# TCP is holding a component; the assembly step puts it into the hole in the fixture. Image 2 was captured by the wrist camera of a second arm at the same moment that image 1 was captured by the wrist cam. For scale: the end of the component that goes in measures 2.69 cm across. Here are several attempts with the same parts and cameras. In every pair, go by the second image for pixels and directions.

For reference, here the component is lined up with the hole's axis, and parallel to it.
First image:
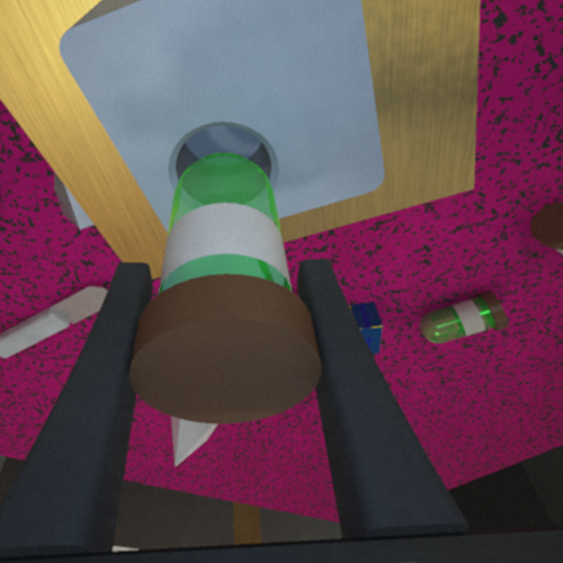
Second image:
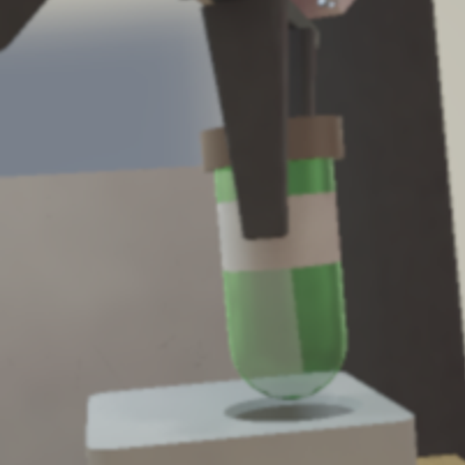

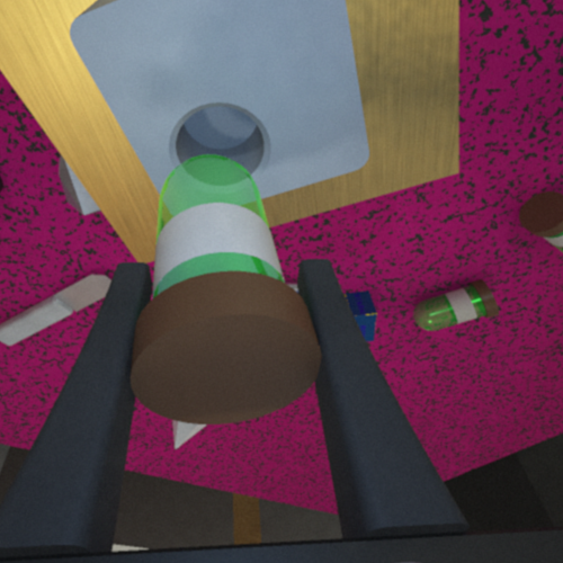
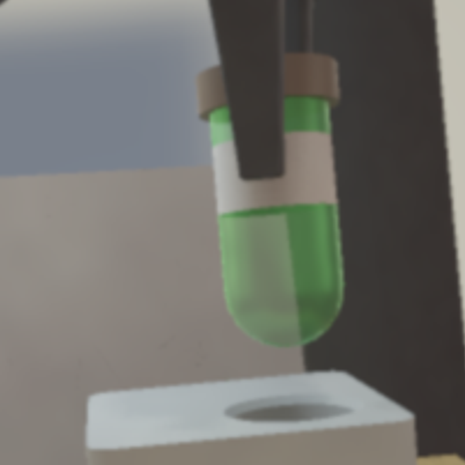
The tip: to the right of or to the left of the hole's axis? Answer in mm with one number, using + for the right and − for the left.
+0.2
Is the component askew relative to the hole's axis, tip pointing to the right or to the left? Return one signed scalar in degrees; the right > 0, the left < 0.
+0.2
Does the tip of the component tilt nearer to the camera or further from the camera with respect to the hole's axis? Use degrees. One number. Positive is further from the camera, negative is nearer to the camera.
-4.7
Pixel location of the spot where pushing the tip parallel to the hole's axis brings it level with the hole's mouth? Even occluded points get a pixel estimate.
(293, 410)

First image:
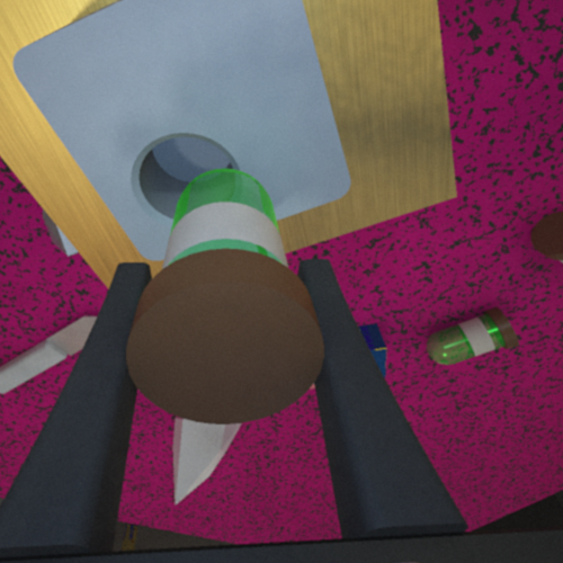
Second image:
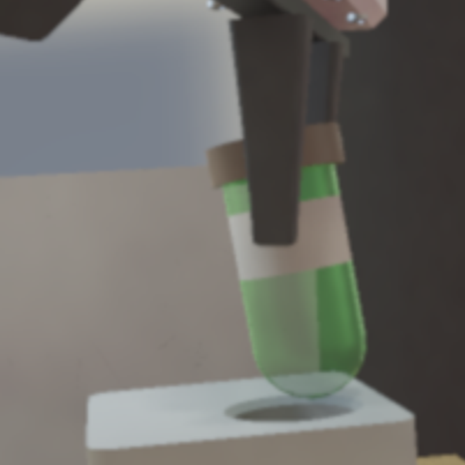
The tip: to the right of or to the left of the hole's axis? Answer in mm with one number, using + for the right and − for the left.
+6.2
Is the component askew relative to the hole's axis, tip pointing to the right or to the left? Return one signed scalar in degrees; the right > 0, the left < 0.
+5.7
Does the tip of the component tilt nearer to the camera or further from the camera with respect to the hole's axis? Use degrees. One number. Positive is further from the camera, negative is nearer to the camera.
-1.1
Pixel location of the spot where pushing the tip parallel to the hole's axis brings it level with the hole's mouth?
(318, 397)

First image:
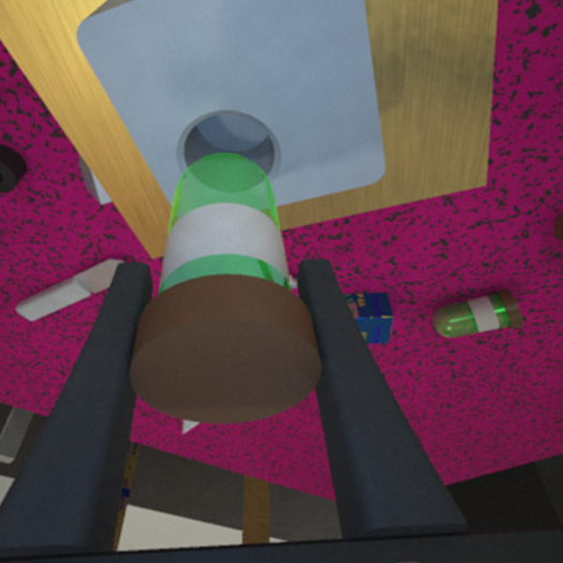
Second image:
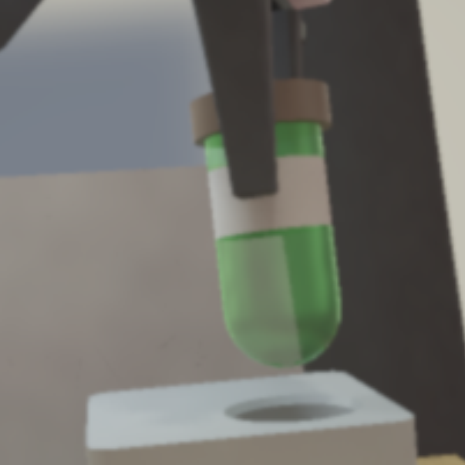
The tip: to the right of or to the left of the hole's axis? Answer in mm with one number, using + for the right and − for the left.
-0.3
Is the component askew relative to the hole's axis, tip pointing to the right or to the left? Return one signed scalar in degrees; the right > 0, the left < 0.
+1.7
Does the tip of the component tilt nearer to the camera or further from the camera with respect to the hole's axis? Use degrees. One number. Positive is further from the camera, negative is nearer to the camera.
-5.3
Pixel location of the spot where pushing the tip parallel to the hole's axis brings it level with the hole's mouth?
(291, 408)
